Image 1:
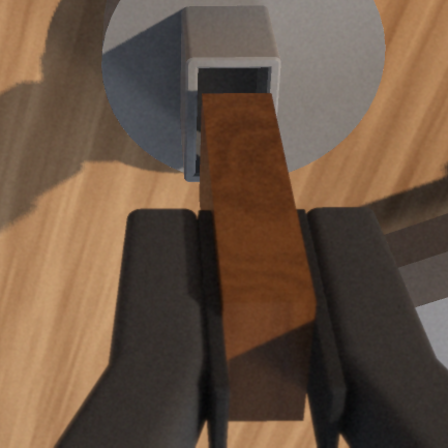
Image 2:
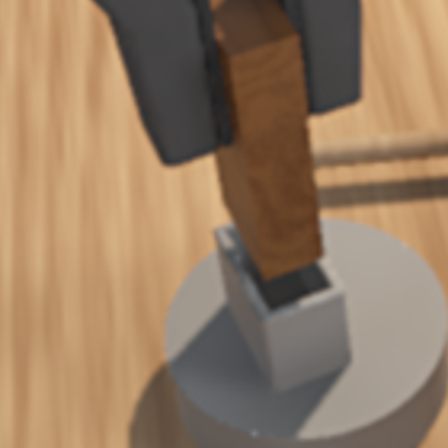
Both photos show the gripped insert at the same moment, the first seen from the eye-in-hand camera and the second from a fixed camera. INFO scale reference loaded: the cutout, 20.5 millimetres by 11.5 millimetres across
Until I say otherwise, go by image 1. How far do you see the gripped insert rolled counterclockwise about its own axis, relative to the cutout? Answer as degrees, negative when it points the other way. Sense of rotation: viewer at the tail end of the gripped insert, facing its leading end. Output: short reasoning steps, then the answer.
Across its leading end, its midline runs from (200, 147) to (267, 146)
Matched to the cutout, that would run from (200, 147) to (267, 146)
So it's rolled about 0°
=> 0
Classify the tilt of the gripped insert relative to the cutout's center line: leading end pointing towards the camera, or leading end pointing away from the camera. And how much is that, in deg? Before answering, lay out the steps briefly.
If it were straight, the gripped insert would be seen about 33° from end-on
It's seen about 33° from end-on
Its tail end leans 33 - 33 = 0°
=> 0 degrees
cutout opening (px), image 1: (231, 123)
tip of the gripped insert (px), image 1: (234, 146)
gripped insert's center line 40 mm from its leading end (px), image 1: (257, 312)
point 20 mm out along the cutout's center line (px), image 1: (240, 191)
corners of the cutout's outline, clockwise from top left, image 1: (198, 69), (268, 68), (262, 173), (195, 174)
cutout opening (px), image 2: (277, 258)
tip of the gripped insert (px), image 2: (272, 229)
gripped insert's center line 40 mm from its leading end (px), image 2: (246, 54)
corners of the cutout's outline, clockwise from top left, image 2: (225, 230), (285, 208), (331, 286), (268, 310)
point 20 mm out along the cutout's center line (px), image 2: (265, 177)
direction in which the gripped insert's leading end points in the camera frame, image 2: [0.06, 0.70, 0.71]
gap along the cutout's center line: 7.4 mm
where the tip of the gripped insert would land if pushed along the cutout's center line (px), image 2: (277, 258)
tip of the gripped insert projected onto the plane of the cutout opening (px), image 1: (230, 123)
